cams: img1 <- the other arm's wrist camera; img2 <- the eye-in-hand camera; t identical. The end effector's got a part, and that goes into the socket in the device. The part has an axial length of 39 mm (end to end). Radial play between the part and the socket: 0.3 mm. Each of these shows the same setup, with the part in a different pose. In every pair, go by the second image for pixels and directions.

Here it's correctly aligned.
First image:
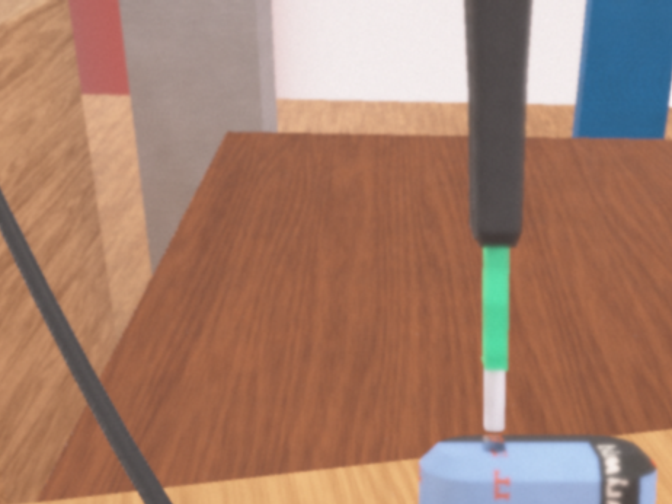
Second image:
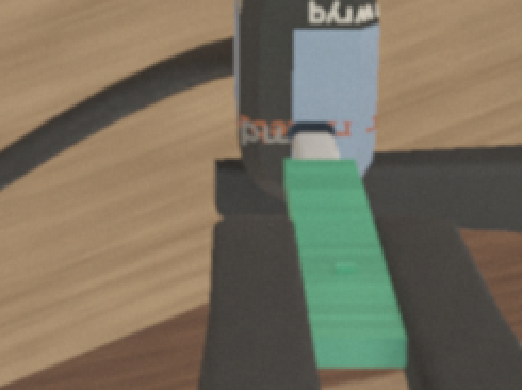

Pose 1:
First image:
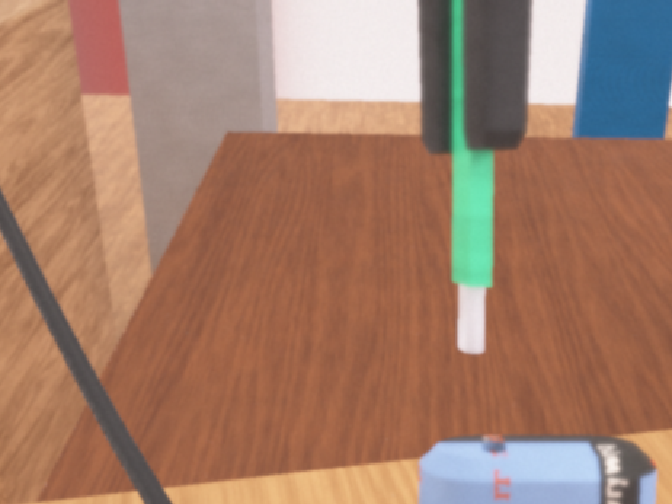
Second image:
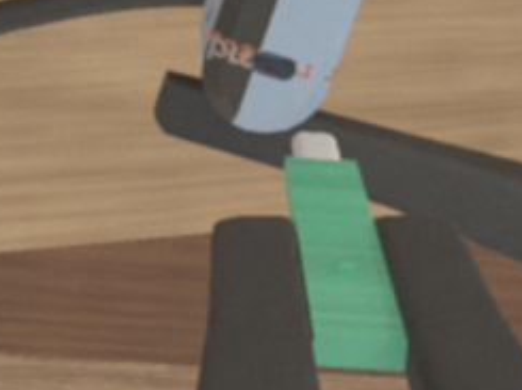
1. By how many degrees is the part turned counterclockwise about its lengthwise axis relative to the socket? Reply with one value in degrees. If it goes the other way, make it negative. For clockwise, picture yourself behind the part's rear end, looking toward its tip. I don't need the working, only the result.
14
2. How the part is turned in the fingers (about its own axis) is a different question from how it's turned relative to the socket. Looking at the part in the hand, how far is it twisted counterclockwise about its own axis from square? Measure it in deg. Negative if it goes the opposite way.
-4
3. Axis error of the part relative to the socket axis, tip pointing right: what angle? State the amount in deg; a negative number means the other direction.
0
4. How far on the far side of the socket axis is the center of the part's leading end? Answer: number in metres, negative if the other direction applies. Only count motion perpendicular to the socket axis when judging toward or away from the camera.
0.0044
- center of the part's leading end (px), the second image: (313, 142)
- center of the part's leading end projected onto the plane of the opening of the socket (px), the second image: (304, 101)

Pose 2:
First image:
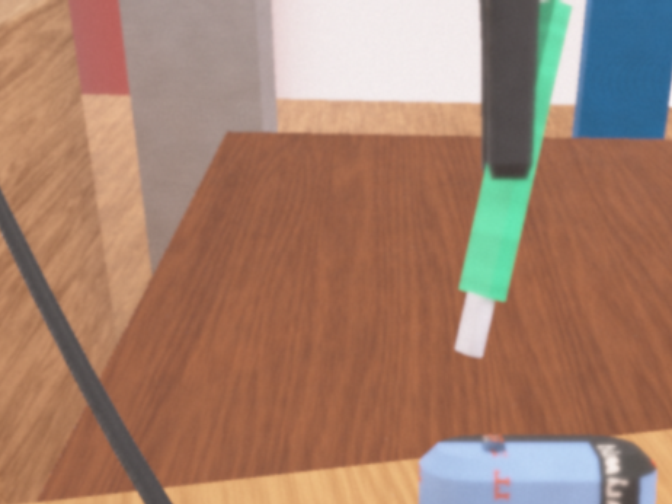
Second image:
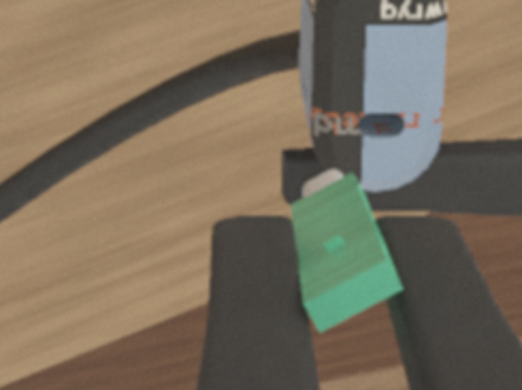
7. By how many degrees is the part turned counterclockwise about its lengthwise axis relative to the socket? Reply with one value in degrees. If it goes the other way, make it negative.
29
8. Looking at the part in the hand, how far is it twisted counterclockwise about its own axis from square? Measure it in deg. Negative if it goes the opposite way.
29
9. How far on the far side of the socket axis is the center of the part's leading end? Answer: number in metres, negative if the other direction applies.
0.0006
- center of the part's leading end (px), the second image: (323, 184)
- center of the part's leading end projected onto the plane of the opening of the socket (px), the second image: (315, 148)

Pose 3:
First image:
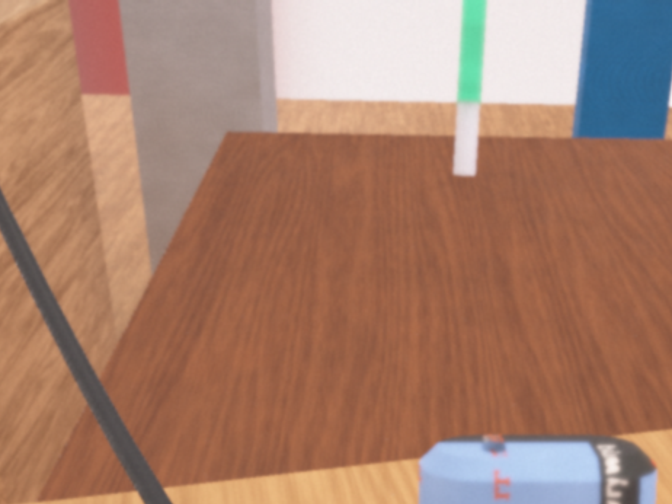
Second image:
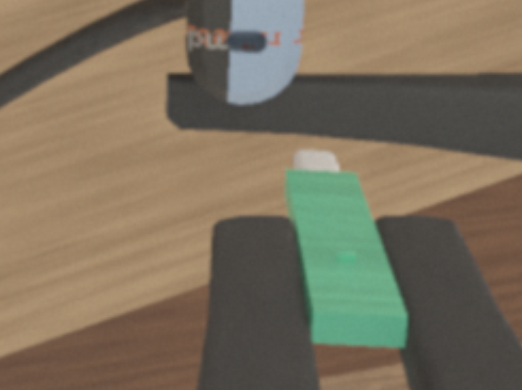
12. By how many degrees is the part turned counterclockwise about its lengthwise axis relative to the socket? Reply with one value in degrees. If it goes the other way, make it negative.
-1
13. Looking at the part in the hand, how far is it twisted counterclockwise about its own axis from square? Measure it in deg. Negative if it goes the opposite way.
-3
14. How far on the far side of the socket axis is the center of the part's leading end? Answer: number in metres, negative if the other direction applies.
0.0047
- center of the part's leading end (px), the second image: (314, 160)
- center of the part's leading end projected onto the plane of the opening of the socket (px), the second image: (294, 73)
